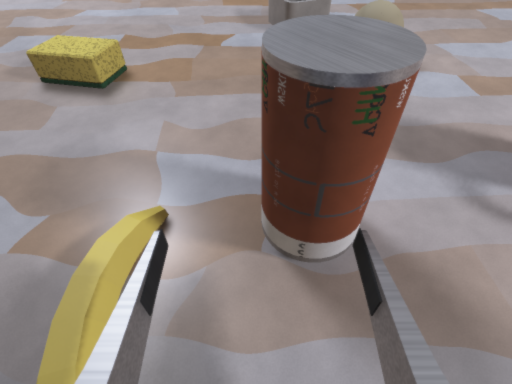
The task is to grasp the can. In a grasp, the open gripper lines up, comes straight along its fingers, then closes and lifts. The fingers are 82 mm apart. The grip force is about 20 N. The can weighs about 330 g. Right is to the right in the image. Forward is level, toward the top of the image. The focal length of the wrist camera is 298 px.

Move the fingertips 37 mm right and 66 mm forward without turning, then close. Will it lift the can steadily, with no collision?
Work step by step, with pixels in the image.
Open fingertips: (252, 144) and (393, 143)
Their height above the table: 61 mm
Way in: clear.
The fingers overlap it by 43 mm from their tips.
Width at the pads: 65 mm
Once gripped, the pads press on it head-on.
Weight: about 330 g
Center of mass: (320, 154)
The pads can hold that.
Answer: Yes.

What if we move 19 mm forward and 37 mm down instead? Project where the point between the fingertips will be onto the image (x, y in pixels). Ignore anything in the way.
(260, 248)

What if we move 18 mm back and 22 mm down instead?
(260, 298)

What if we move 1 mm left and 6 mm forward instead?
(258, 225)
